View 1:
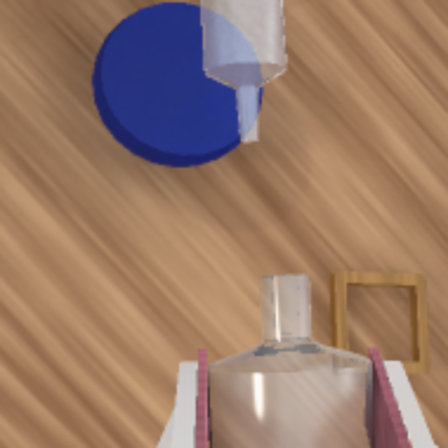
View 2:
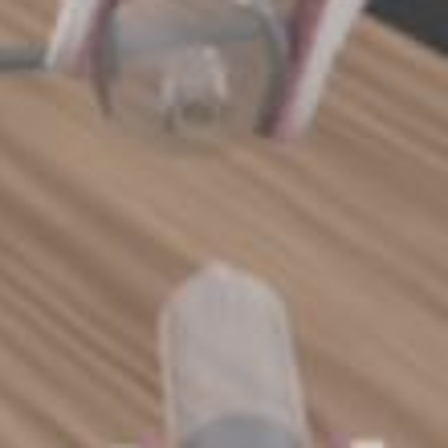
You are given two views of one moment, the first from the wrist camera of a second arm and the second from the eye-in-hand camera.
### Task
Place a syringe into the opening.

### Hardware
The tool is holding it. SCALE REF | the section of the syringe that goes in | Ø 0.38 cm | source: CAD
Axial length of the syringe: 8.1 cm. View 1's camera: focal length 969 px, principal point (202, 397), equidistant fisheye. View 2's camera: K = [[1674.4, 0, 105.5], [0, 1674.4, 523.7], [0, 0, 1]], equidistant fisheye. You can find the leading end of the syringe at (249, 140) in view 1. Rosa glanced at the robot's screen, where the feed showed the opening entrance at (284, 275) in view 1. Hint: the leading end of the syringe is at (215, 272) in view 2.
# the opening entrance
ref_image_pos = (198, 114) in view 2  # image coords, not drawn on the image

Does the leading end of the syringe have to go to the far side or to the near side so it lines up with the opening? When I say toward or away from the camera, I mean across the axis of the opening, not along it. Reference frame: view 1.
near side
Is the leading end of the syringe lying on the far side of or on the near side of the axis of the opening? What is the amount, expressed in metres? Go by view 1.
far side, 0.0087 m
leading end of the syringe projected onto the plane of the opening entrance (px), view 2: (203, 183)
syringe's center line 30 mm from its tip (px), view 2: (234, 414)
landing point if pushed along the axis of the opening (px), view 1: (257, 278)
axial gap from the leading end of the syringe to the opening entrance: 0.0234 m
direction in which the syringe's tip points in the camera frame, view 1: [0.05, 0.99, 0.11]
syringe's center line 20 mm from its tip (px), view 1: (243, 27)
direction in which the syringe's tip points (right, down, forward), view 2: [-0.01, -0.61, 0.79]
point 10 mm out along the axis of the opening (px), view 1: (280, 213)
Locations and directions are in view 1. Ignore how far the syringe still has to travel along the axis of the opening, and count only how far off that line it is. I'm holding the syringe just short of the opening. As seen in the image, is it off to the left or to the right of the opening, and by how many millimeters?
To the left, 4.5 mm
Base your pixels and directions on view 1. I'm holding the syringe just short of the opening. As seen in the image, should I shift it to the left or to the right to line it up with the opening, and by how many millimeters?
To the right, 4.5 mm
